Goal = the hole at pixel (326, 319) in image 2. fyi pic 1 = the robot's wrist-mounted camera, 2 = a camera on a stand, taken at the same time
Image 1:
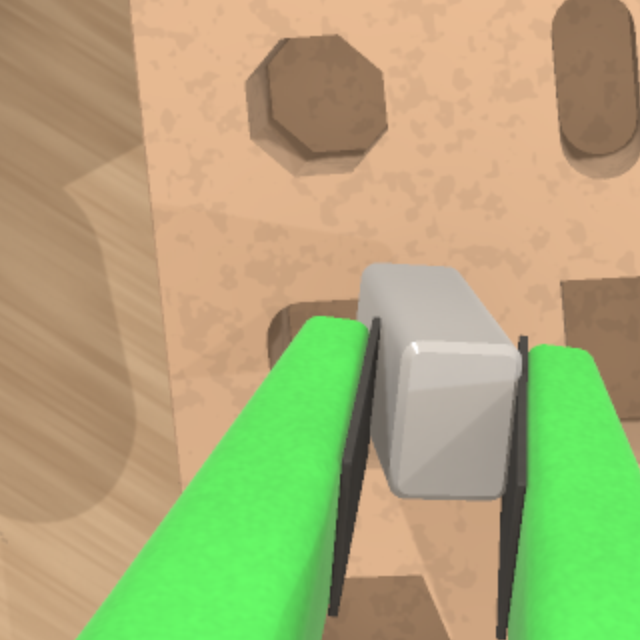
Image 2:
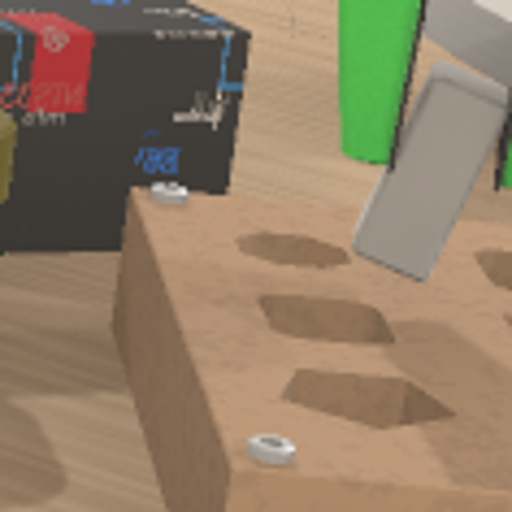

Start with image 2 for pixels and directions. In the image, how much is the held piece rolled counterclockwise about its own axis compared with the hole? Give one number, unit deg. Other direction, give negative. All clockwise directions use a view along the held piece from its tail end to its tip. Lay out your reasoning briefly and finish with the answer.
Across its tip, its midline runs from [355, 244] to [421, 273]
Matched to the hole, that would run from [356, 245] to [420, 271]
So it's rolled about 12° clockwise
So: -12
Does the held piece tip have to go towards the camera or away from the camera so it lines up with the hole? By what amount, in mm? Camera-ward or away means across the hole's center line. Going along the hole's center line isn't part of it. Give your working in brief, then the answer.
Image 2: tip at [388, 258], hole at [326, 319]
Image 1: tip at [405, 328], hole at [343, 385]
Let g be the gap along the axis, d the offset away from image 2's camera, and s the offset to the right in image 2
s ≈ 7.2 mm
In image 2 it looks 9.9 mm out along the axis: 0.96 g + 0.28 d = 9.9
In image 1 it looks -8.4 mm out along the axis: 0.4 g - 0.88 d - 0.24 s = -8.4
Solving: g = 7.2 mm, d = 10.8 mm
So: towards, 10.8 mm
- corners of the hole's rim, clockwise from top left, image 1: [263, 304], [407, 296], [423, 466], [280, 473]
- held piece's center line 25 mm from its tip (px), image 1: [450, 412]
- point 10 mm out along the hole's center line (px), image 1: [329, 420]
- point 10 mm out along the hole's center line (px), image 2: [336, 252]
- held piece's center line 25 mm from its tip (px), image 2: [464, 101]
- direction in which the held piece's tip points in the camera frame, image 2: [-0.37, 0.88, 0.30]
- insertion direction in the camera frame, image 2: [-0.09, 0.94, 0.32]
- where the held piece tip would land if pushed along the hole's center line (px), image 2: [380, 306]
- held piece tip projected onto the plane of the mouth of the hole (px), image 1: [412, 307]
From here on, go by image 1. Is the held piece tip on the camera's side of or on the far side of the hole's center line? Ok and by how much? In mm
camera's side, 12.2 mm
